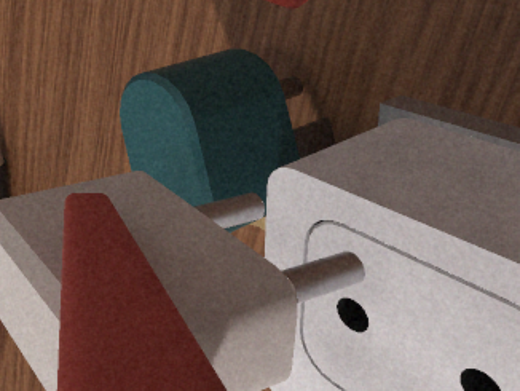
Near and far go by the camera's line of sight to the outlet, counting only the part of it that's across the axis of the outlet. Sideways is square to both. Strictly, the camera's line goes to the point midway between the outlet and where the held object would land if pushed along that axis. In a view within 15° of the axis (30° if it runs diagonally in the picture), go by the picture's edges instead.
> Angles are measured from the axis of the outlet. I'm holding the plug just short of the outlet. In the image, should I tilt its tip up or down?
Up
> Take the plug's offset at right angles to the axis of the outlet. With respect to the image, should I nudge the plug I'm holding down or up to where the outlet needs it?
down
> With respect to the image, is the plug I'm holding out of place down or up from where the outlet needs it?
up
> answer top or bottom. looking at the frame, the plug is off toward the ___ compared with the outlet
top
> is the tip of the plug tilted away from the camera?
no
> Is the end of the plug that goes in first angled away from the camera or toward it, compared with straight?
toward
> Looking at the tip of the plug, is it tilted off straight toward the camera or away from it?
Toward
